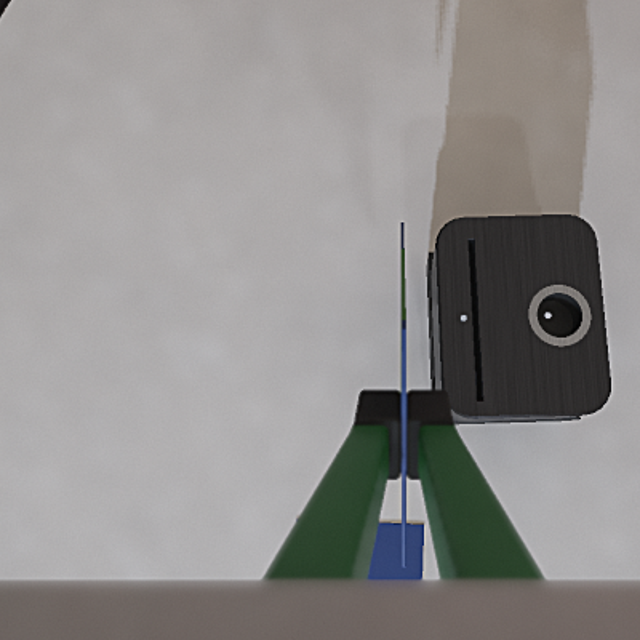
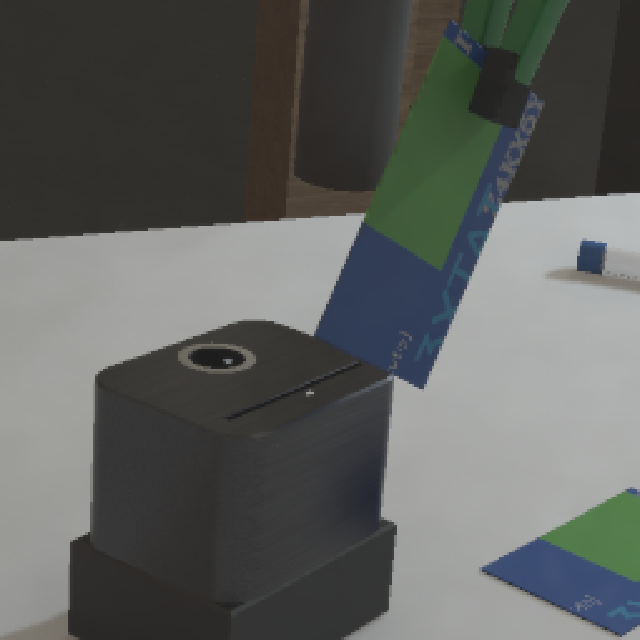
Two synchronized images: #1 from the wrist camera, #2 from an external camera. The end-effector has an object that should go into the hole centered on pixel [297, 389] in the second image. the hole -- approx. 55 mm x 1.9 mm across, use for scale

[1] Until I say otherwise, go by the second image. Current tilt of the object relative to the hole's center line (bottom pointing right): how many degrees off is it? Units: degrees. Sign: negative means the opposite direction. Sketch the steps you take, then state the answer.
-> Bottom at (371, 364)
50 mm back along its center line: (446, 187)
If it were straight, that would be at (387, 178)
The difference has a component of 62.1 px right
At about 3.96 px/mm, that's 62.1 / 3.96 = 15.7 mm
Its top leans asin(15.7 / 50) = 18° that way, so its bottom points left
Answer: -18

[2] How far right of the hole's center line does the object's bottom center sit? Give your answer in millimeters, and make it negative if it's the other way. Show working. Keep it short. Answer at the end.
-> Bottom at (371, 364), hole at (297, 389)
Gap along the axis ≈ 15.6 mm
Pushed straight in, it lands at (366, 419)
Its miss has a component of 70.7 px right
Scale that way ≈ 3.84 px/mm
Offset = 70.7 / 3.84 = 18.4 mm
Answer: 18.4

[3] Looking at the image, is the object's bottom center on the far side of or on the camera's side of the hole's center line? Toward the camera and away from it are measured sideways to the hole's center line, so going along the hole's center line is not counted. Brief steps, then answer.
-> Bottom at (371, 364), hole at (297, 389)
Gap along the axis ≈ 15.6 mm
Pushed straight in, it lands at (366, 419)
Its miss has a component of 25.6 px towards the camera
Scale that way ≈ 1.55 px/mm
Offset = 25.6 / 1.55 = 16.5 mm
Answer: camera's side

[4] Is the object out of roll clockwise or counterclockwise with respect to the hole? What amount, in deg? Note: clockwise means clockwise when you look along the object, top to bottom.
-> clockwise, 2°

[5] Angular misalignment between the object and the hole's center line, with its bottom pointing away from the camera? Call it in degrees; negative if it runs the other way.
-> -25

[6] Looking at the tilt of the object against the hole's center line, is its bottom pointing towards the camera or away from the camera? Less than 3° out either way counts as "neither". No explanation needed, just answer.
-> towards
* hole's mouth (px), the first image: (475, 317)
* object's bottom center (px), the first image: (402, 305)
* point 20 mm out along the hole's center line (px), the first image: (481, 307)
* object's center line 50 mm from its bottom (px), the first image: (403, 375)
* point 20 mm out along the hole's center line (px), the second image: (302, 319)
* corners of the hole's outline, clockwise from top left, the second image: (225, 417), (357, 361), (363, 363), (231, 419)
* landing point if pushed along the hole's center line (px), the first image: (402, 313)

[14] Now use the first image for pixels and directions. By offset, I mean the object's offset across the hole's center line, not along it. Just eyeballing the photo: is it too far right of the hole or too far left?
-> It's too far left.

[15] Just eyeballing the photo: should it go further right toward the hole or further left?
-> It should go further right.

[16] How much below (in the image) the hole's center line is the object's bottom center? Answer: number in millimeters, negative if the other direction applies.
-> -1.3

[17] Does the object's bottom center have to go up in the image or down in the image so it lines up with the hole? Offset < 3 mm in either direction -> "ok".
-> ok
